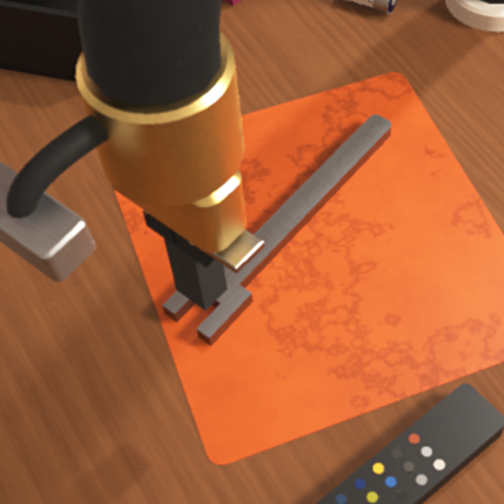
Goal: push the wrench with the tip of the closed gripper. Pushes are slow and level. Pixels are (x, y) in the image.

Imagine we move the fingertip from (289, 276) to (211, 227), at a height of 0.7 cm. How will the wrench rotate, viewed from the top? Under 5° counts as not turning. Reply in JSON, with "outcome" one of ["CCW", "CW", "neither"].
{"outcome": "CW"}
